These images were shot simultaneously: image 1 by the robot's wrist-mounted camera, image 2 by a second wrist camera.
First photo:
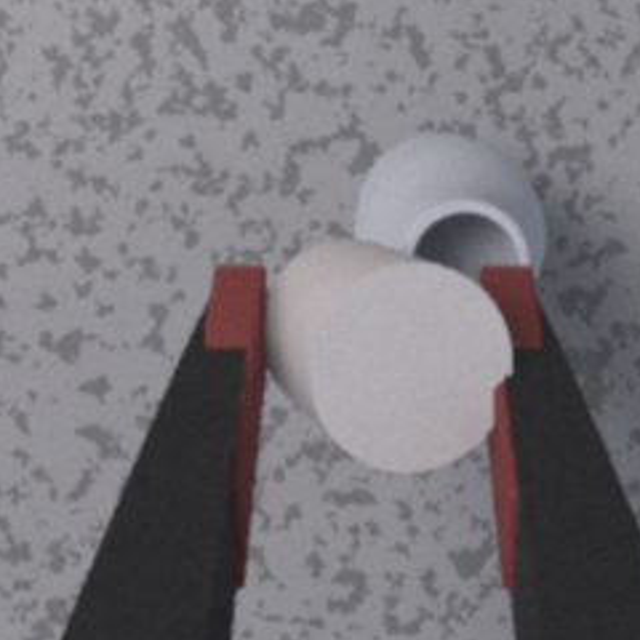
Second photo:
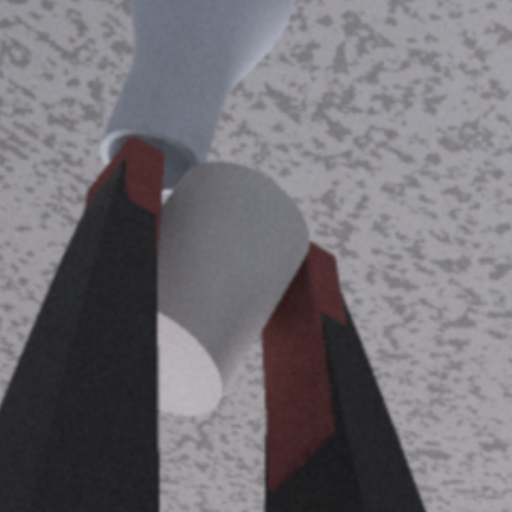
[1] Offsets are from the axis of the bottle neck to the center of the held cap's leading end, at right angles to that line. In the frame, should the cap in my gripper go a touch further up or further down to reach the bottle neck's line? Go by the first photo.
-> up
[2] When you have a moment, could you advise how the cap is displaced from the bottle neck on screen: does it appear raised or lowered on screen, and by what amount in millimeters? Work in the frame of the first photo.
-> Lowered, 6.9 mm
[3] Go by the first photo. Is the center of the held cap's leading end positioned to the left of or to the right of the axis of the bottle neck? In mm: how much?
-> 14.5 mm left
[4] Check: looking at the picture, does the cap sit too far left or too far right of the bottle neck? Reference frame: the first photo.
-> Too far left
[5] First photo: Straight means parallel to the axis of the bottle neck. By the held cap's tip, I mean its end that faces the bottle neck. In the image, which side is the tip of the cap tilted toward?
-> Left
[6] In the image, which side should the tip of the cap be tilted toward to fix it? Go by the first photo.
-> Right
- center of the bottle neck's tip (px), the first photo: (465, 266)
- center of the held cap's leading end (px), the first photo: (347, 328)
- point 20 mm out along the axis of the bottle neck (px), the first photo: (476, 287)
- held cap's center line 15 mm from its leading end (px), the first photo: (378, 347)
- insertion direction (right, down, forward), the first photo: [0.00, -0.01, 1.00]
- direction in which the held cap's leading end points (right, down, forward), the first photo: [-0.25, 0.00, 0.97]
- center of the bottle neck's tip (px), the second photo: (149, 162)
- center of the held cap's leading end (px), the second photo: (243, 216)
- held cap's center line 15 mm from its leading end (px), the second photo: (197, 286)
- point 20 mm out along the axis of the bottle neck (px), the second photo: (109, 271)
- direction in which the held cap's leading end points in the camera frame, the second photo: [0.45, -0.57, 0.68]
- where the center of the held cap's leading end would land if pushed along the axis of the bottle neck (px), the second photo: (251, 191)
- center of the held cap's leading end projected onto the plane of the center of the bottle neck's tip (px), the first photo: (347, 322)
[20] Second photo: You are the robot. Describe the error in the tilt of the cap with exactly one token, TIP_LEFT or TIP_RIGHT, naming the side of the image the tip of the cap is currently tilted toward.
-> TIP_RIGHT
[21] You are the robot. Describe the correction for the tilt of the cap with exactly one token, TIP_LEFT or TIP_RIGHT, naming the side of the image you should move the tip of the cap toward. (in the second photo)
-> TIP_LEFT
